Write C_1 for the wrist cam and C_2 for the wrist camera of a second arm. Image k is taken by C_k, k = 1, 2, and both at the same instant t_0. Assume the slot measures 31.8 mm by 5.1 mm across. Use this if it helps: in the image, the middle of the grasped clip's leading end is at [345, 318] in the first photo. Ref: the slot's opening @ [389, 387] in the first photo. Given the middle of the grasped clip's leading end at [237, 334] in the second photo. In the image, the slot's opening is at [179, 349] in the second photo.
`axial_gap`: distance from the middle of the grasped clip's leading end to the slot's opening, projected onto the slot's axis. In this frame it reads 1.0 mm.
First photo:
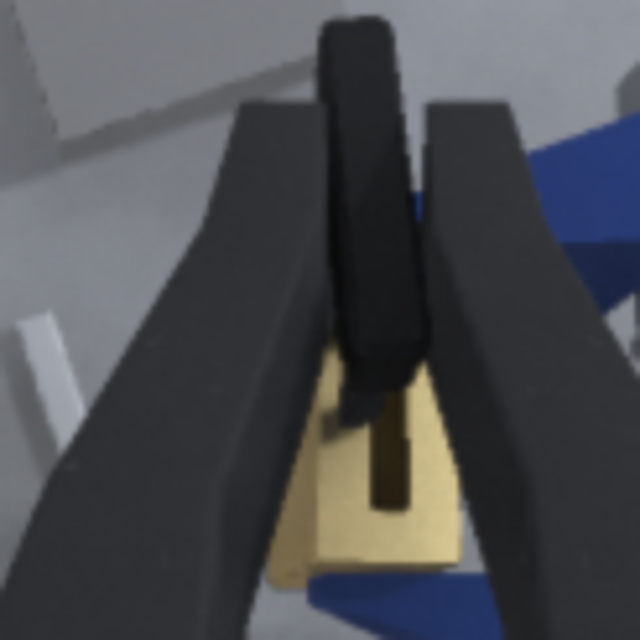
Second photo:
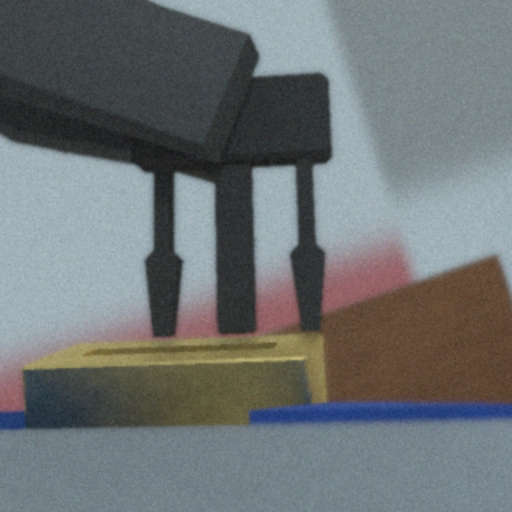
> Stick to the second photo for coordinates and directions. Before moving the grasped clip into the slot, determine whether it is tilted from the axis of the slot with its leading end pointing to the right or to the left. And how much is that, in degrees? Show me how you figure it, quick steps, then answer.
Leading end at [237, 334]
30 mm back along its center line: [233, 162]
If it were straight, that would be at [225, 157]
The difference has a component of 9.1 px to the right
At about 5.82 px/mm, that's 9.1 / 5.82 = 1.6 mm
Its back end leans asin(1.6 / 30) = 3° that way, so its leading end points to the left
Answer: Left, 3 degrees
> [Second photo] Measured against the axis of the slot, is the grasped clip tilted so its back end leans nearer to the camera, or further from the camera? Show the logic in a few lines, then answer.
If it were straight, the grasped clip would be seen about 80° from end-on
It's seen about 90° from end-on
Its back end leans 90 - 80 = 10° further from the camera, so its leading end points nearer to the camera
Answer: Further
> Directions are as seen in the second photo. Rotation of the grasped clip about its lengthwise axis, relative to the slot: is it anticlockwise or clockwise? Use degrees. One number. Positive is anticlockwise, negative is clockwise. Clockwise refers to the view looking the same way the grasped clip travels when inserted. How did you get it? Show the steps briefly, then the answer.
Across its leading end, its midline runs from [155, 337] to [320, 330]
Matched to the slot, that would run from [158, 337] to [319, 330]
So it's rolled about 6° anticlockwise
Answer: 6
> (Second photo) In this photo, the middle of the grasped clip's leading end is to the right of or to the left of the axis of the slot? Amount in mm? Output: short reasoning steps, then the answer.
Leading end at [237, 334], slot at [179, 349]
Gap along the axis ≈ 1.0 mm
Pushed straight in, it lands at [237, 340]
Its miss has a component of 58.8 px to the right
Scale that way ≈ 6.14 px/mm
Offset = 58.8 / 6.14 = 9.6 mm
Answer: Right, 9.6 mm
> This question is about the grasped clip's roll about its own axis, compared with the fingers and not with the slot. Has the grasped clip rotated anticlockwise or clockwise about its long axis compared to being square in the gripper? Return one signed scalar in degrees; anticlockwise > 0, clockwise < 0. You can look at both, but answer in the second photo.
6
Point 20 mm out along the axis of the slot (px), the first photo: [437, 342]
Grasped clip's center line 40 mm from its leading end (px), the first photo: [369, 193]
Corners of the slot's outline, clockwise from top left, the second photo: [79, 356], [94, 349], [278, 342], [272, 348]
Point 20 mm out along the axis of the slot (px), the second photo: [171, 225]
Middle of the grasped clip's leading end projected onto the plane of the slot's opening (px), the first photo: [343, 321]
